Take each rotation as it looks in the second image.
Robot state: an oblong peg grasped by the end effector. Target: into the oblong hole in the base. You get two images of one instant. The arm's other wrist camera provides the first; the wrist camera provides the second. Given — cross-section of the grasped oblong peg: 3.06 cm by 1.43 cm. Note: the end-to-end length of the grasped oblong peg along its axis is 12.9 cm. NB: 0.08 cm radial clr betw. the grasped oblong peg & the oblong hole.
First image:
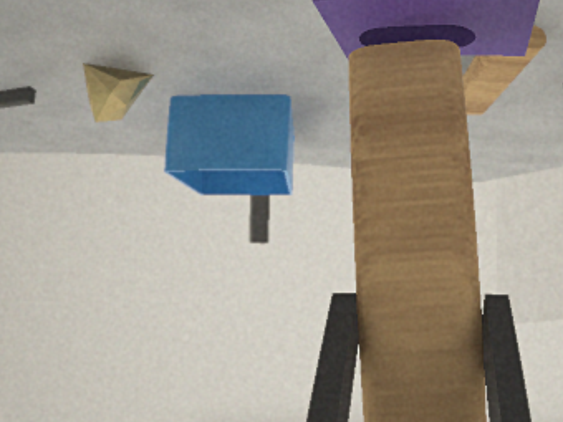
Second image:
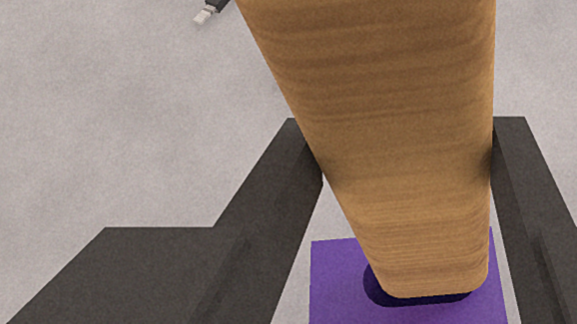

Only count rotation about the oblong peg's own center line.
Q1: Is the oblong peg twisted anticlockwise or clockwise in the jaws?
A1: anticlockwise
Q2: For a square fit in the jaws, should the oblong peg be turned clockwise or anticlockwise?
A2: clockwise
